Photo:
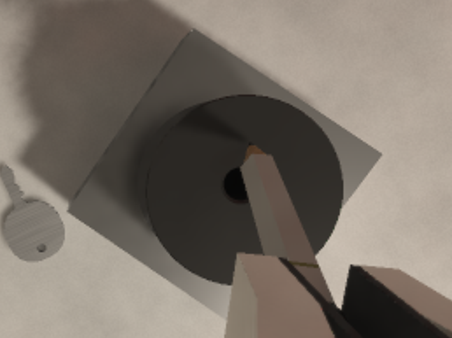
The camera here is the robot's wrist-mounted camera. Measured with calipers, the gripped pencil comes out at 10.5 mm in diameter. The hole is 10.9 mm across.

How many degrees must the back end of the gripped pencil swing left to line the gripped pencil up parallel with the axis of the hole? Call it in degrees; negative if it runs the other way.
-7
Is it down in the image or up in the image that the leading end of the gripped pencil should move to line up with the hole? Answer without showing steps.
Down
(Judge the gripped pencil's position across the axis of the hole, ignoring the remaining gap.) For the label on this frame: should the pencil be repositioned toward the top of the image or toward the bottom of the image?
Bottom
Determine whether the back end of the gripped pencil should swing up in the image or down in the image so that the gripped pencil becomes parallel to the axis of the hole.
Up
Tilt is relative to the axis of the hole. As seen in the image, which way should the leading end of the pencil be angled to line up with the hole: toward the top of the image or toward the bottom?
bottom
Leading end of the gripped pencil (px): (250, 144)
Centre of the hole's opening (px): (241, 184)
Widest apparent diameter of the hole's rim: 35 px
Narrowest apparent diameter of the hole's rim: 33 px
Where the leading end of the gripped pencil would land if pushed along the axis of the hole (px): (249, 144)
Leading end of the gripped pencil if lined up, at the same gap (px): (242, 184)
